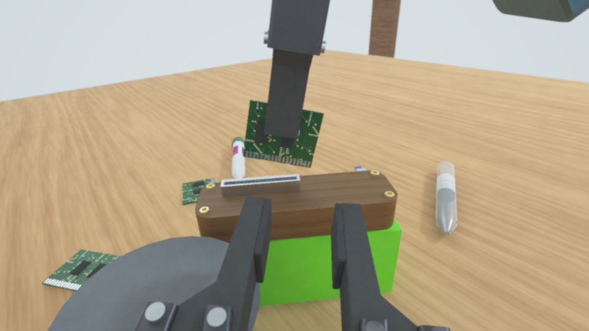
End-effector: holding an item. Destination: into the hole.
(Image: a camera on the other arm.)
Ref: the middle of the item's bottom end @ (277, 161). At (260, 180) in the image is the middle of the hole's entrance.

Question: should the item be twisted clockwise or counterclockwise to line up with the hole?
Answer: counterclockwise
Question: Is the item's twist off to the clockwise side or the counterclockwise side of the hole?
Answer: clockwise
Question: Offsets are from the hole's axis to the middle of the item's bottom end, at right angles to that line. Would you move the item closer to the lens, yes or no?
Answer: Yes
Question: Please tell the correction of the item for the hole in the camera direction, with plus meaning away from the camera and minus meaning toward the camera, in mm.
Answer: -2.8 mm
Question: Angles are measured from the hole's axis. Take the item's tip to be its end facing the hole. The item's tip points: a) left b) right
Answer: a
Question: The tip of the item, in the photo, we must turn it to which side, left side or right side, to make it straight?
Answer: right
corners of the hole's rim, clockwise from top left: (224, 181), (296, 175), (296, 178), (223, 184)
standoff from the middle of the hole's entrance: 9.1 mm
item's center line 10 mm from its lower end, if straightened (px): (276, 145)
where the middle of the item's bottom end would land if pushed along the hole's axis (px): (277, 176)
